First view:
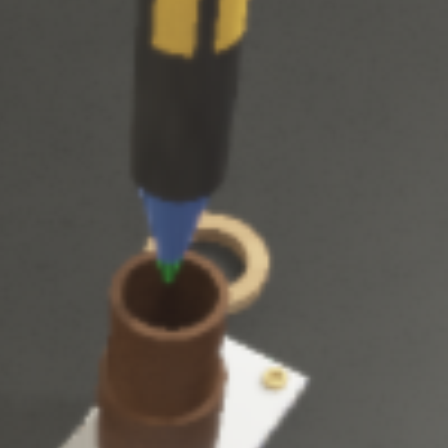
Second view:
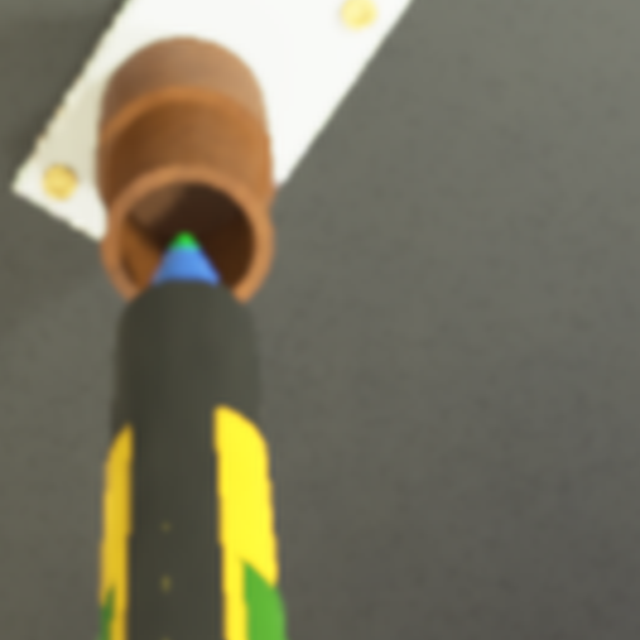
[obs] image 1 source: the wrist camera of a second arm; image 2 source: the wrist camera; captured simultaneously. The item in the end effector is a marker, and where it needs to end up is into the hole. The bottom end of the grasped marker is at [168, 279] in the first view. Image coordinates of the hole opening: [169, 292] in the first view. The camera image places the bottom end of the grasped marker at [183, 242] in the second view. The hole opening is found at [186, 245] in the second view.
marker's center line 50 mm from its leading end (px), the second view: [187, 425]
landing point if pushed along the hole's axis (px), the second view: [183, 235]

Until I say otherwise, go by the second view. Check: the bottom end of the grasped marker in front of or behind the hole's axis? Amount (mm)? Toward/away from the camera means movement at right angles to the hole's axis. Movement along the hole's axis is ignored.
in front, 2 mm

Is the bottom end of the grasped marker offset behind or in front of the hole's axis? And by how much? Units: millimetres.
in front, 2 mm

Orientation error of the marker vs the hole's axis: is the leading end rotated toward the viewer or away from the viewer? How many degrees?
0 deg

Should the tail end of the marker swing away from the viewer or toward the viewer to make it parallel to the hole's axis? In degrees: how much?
0 deg
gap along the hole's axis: 2 mm
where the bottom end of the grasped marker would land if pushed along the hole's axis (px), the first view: [167, 286]

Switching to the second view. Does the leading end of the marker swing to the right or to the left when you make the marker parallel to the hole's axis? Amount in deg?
0 deg
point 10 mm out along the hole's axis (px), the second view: [187, 276]
